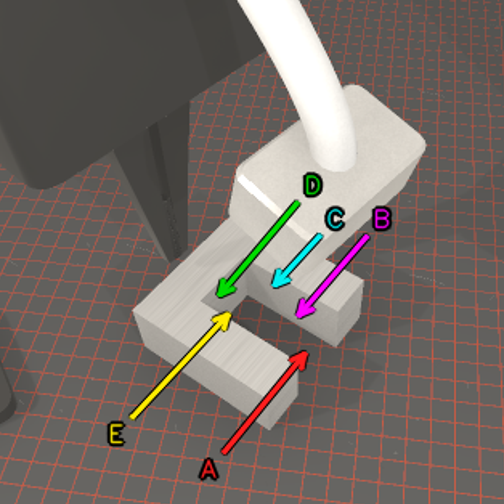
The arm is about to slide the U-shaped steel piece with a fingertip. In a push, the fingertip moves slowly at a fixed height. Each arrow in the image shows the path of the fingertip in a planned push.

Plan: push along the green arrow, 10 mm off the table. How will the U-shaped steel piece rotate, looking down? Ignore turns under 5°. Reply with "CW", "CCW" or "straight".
CCW
